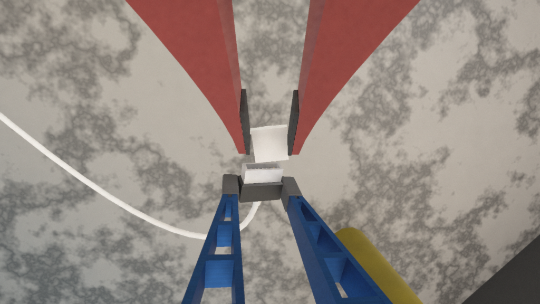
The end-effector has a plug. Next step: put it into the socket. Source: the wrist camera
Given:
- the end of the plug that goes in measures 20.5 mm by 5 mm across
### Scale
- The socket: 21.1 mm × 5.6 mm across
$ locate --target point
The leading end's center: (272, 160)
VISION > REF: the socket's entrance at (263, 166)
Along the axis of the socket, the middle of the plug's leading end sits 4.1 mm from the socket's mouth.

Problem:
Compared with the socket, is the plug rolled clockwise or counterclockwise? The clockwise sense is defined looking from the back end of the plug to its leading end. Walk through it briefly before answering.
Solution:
Across its leading end, its midline runs from (255, 161) to (288, 158)
Matched to the socket, that would run from (256, 163) to (287, 156)
So it's rolled about 17° clockwise
Answer: clockwise
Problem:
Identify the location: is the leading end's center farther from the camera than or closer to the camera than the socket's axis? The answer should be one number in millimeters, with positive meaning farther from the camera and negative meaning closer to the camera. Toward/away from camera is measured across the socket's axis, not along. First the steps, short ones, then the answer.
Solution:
Leading end at (272, 160), socket at (263, 166)
Gap along the axis ≈ 4.1 mm
Pushed straight in, it lands at (271, 165)
Its miss has a component of 2.0 px farther from the camera
Scale that way ≈ 0.82 px/mm
Offset = 2.0 / 0.82 = 2.4 mm
Answer: +2.4
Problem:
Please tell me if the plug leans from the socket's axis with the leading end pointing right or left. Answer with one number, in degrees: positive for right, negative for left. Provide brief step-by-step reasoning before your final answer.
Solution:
Leading end at (272, 160)
20 mm back along its center line: (268, 129)
If it were straight, that would be at (277, 130)
The difference has a component of 9.2 px left
At about 1.69 px/mm, that's 9.2 / 1.69 = 5.4 mm
Its back end leans asin(5.4 / 20) = 16° that way, so its leading end points right
Answer: +16
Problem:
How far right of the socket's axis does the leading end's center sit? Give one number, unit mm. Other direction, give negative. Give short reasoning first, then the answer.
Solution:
Leading end at (272, 160), socket at (263, 166)
Gap along the axis ≈ 4.1 mm
Pushed straight in, it lands at (271, 165)
Its miss has a component of 7.8 px right
Scale that way ≈ 1.6 px/mm
Offset = 7.8 / 1.6 = 4.9 mm
Answer: +4.9
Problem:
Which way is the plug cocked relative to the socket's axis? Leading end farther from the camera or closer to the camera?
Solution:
closer
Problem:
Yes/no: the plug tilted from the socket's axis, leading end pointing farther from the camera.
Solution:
no
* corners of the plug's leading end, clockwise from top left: (255, 160), (288, 156), (288, 159), (255, 163)
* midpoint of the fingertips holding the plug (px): (268, 145)
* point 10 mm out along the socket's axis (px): (265, 152)
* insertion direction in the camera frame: [-0.16, 0.87, 0.46]
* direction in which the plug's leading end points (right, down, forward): [0.11, 0.92, 0.38]
